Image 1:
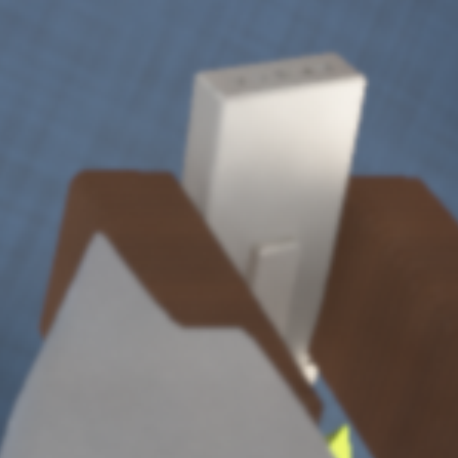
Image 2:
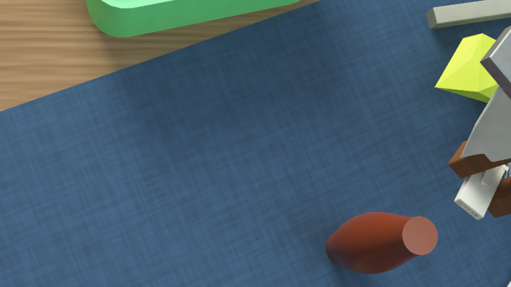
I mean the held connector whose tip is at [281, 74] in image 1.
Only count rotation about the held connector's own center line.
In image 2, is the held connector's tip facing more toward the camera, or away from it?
Toward
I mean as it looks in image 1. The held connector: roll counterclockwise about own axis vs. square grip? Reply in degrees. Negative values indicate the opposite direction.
+8.3
